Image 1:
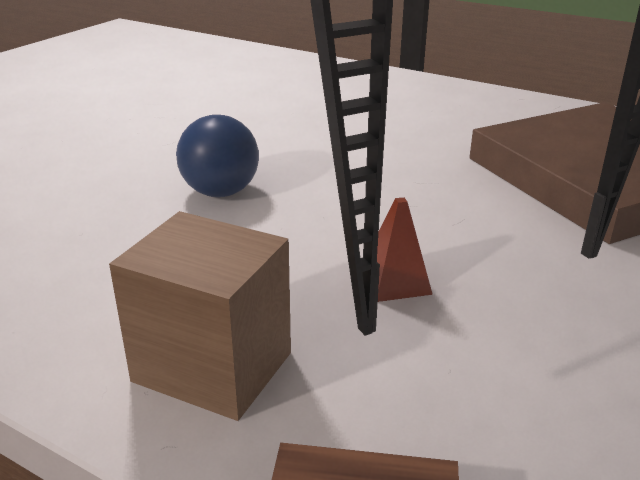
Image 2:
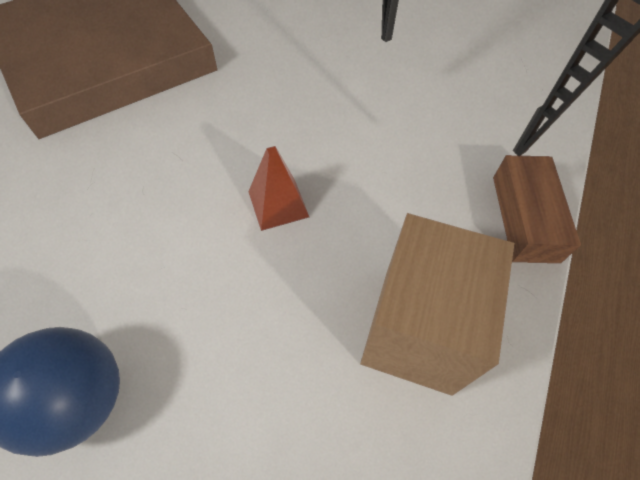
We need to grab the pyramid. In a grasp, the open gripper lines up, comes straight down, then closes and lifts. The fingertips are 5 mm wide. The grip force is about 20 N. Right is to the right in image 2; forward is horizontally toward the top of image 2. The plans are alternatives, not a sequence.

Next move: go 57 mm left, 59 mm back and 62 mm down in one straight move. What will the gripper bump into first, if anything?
The wooden block

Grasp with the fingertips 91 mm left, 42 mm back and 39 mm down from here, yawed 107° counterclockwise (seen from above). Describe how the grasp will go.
It slips out as the fingers close.

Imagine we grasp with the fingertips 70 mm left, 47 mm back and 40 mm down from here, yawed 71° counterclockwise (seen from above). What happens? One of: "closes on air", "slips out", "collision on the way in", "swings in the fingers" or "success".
closes on air

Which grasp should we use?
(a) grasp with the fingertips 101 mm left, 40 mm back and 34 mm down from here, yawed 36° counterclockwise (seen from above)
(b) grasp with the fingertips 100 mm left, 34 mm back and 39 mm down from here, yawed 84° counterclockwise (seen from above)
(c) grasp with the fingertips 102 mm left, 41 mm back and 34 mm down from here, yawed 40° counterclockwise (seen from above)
(b)

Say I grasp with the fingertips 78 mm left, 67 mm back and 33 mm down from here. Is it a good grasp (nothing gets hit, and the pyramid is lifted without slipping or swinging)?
No

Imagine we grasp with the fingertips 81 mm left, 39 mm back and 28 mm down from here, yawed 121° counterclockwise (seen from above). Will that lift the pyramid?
No.

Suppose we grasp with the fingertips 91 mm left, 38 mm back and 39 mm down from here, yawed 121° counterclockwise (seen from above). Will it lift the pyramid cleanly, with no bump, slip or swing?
No.

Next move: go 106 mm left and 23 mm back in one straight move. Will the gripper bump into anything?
No

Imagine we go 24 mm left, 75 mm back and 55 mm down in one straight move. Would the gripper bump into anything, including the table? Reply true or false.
true

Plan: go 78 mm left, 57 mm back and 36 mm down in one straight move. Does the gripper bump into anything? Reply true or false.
true
